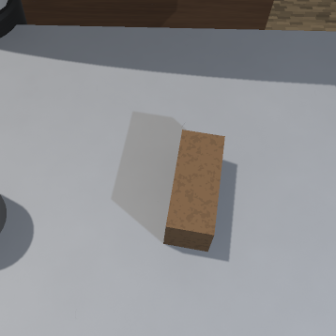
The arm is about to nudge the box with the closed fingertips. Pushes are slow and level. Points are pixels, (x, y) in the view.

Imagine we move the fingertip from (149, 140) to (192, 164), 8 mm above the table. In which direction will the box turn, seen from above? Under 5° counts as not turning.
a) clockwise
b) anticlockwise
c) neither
a

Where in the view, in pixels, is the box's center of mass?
(194, 189)
